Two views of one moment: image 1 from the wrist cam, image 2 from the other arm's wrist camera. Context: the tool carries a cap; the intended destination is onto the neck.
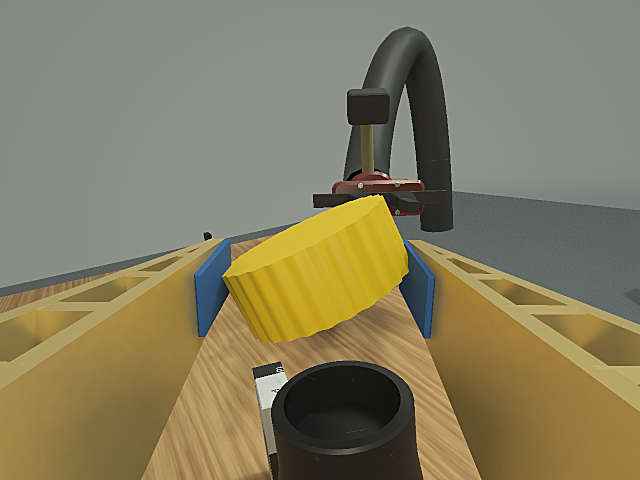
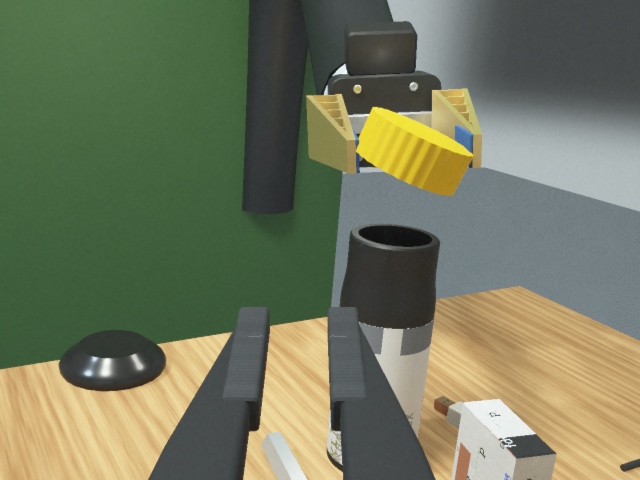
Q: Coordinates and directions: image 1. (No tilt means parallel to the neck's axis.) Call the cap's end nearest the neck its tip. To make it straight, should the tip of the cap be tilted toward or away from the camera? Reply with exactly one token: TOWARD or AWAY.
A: AWAY
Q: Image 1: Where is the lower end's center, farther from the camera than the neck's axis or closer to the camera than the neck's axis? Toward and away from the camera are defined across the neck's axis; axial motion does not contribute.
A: farther
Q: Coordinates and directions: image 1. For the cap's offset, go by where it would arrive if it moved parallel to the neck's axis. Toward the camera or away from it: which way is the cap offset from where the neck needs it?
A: Away
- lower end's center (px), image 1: (330, 292)
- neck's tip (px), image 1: (341, 398)
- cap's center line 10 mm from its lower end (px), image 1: (316, 263)
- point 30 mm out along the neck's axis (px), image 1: (331, 309)
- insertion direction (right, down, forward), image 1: [0.11, 0.96, 0.26]
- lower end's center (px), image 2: (404, 169)
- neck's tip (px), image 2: (395, 235)
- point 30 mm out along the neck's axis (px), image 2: (401, 175)
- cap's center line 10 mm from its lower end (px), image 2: (413, 150)
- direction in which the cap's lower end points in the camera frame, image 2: [-0.40, 0.86, 0.33]
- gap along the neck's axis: 33.4 mm
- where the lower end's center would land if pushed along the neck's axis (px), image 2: (396, 238)
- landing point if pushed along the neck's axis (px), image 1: (340, 389)
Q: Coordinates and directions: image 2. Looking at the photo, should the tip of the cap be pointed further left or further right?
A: It should be pointed further right.
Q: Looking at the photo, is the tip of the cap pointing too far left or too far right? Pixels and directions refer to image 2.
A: It's pointing too far left.
